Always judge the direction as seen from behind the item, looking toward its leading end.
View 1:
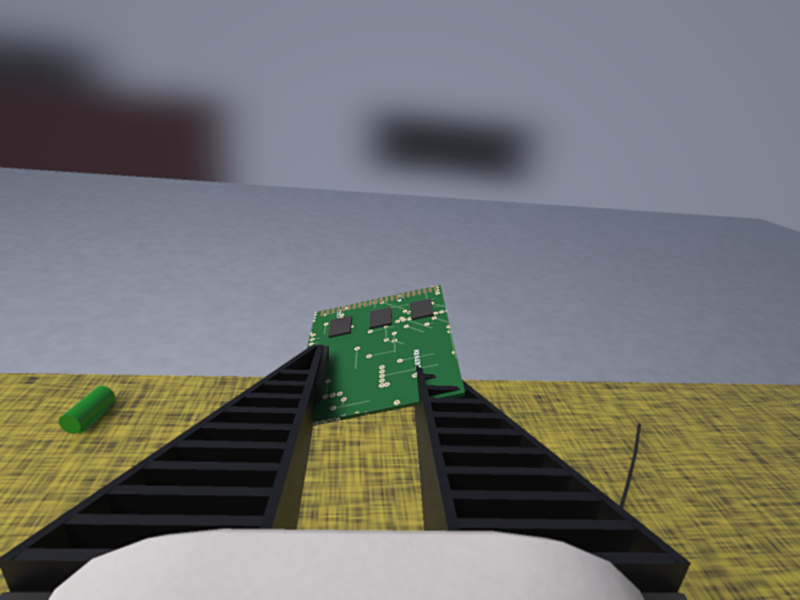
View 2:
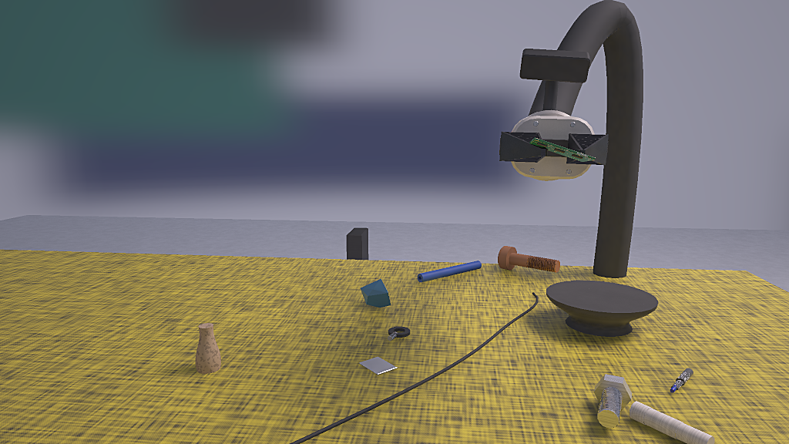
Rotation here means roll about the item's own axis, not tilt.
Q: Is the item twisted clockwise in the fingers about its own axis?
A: no
